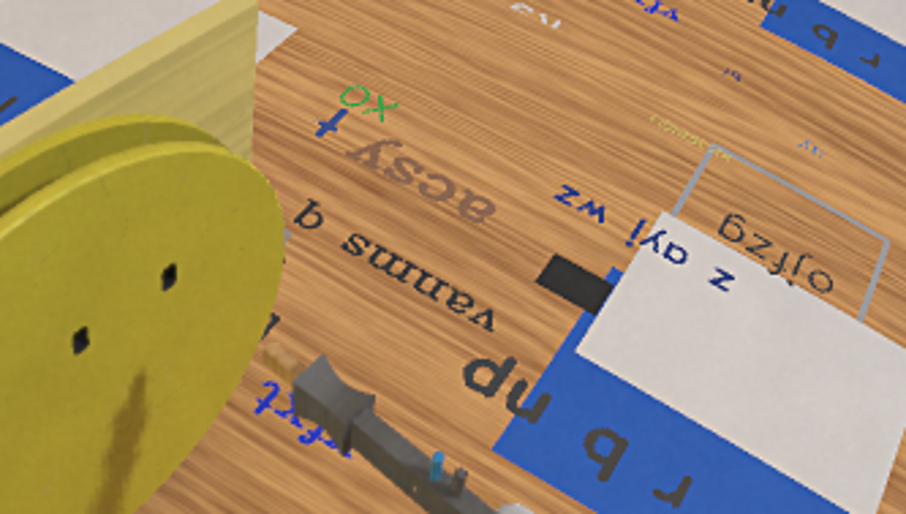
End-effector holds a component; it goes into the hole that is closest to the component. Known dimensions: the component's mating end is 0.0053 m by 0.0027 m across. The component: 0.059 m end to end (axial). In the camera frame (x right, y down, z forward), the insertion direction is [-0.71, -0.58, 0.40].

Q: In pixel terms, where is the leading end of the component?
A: [268, 351]
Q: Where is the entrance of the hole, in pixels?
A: [168, 277]
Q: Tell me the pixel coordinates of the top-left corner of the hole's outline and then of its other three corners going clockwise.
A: [161, 271], [175, 261], [175, 283], [162, 293]
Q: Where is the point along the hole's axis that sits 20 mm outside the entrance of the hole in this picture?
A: [255, 349]
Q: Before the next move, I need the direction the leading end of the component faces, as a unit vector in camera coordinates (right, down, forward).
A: [-0.71, -0.59, 0.39]
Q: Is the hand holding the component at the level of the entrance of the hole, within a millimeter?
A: no
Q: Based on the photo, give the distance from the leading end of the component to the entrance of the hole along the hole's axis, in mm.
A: 22.6
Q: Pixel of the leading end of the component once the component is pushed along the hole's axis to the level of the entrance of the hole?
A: [168, 269]
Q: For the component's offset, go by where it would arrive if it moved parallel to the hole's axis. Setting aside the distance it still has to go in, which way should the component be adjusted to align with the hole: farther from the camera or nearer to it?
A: Farther
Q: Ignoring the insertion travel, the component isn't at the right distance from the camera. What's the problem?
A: It's too close to the camera.
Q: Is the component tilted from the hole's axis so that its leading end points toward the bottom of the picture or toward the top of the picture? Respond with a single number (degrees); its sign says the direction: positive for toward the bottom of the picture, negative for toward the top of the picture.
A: 0
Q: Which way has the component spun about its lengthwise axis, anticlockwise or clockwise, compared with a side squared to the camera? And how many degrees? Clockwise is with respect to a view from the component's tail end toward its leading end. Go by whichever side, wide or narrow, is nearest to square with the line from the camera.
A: Unclear from this view: somewhere between 26 degrees clockwise and 12 degrees anticlockwise. A closer look or another angle would help.
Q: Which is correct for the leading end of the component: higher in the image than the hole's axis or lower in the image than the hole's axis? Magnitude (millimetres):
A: 1.0 mm higher
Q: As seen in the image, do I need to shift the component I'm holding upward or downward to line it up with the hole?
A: downward
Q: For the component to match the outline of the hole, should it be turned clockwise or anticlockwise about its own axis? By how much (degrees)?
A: Hard to tell from this view: probably between 14 degrees clockwise and 23 degrees anticlockwise. A closer look or another angle would help.
